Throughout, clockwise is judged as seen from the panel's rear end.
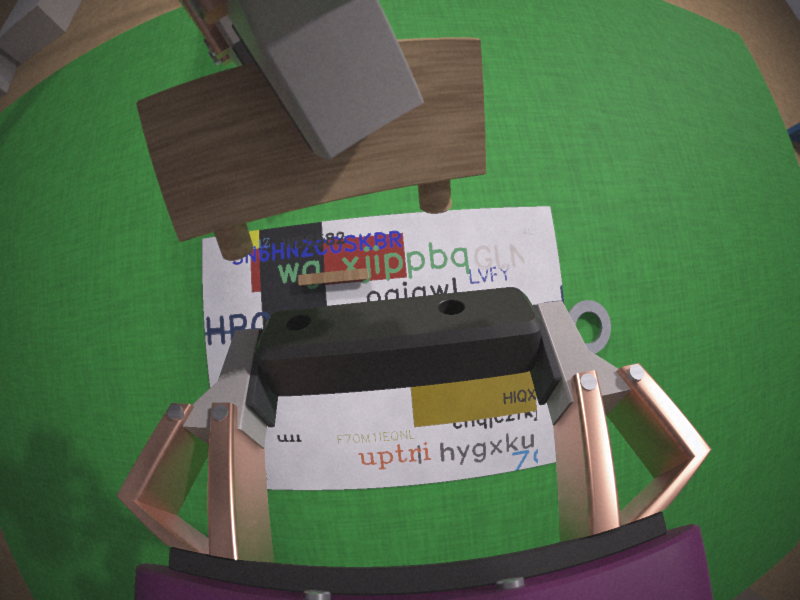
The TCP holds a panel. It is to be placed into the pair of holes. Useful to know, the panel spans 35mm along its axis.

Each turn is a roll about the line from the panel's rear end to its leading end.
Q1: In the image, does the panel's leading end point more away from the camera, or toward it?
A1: away
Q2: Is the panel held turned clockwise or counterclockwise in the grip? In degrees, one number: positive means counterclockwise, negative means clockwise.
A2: -9.1
